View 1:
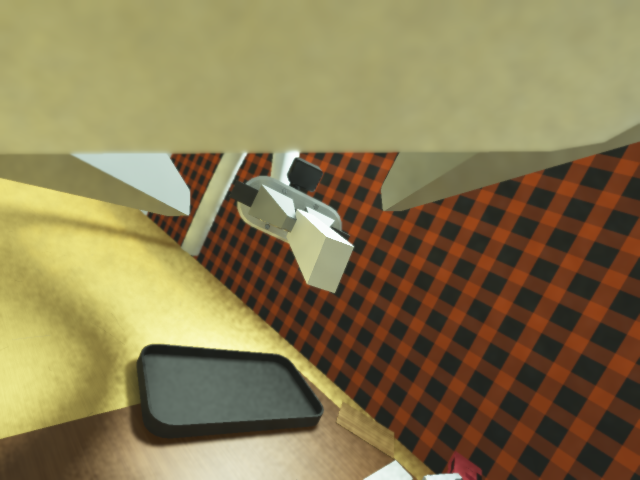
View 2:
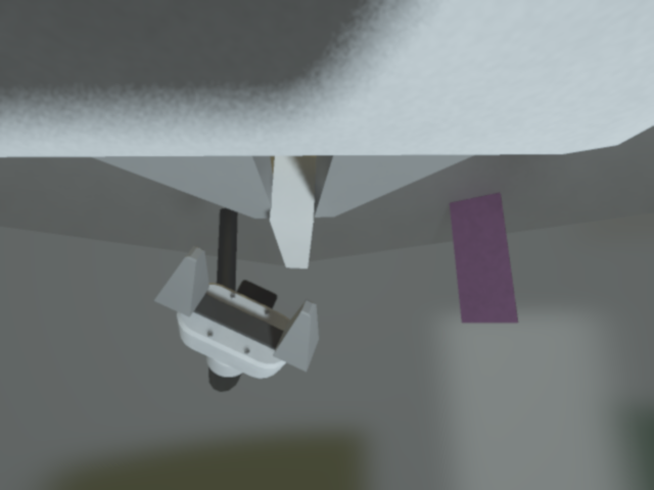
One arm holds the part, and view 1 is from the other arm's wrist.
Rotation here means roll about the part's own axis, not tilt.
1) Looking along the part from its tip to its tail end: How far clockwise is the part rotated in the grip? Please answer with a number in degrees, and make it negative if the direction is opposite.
-5
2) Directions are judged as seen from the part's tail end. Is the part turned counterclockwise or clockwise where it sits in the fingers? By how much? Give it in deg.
5° clockwise
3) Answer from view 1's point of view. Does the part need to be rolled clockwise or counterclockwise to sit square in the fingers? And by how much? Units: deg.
5° clockwise
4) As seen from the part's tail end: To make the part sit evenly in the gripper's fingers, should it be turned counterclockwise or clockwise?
counterclockwise
